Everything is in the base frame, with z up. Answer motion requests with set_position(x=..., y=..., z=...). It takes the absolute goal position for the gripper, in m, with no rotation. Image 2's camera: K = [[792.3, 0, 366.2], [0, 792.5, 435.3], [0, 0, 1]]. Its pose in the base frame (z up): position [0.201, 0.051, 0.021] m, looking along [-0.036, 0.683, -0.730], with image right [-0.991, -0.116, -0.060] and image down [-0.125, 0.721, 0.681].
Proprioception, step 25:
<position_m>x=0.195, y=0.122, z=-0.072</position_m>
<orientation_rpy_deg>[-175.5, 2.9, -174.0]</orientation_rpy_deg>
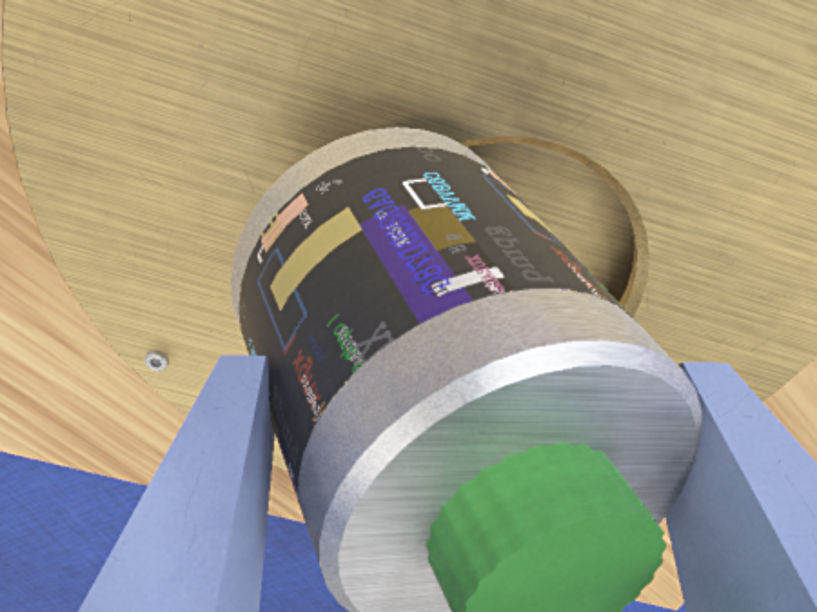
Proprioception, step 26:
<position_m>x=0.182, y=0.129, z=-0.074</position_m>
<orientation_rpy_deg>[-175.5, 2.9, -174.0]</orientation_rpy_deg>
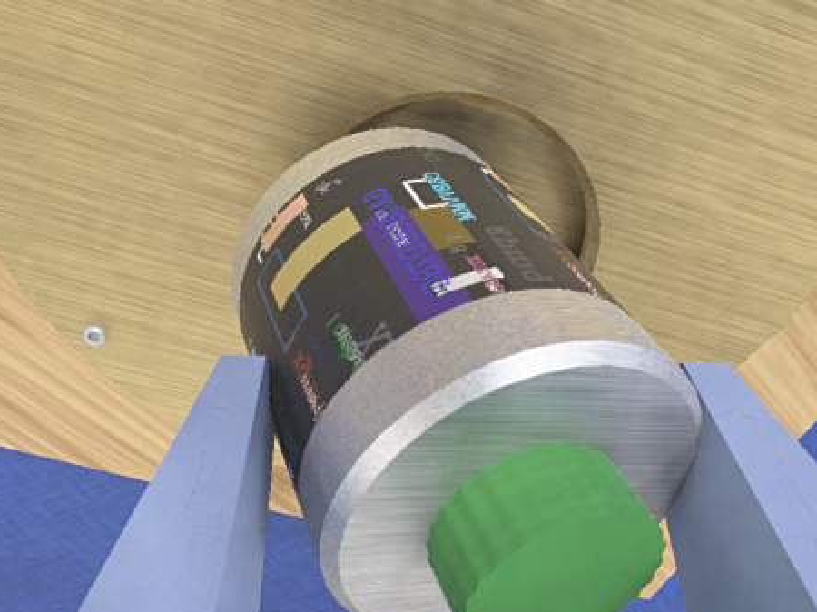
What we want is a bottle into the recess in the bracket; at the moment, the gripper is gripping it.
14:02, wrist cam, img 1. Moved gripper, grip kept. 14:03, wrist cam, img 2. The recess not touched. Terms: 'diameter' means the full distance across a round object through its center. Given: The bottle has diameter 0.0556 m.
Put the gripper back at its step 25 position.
set_position(x=0.195, y=0.122, z=-0.072)

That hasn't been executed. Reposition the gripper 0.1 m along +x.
set_position(x=0.282, y=0.129, z=-0.074)

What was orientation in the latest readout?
[-175.5, 2.9, -174.0]
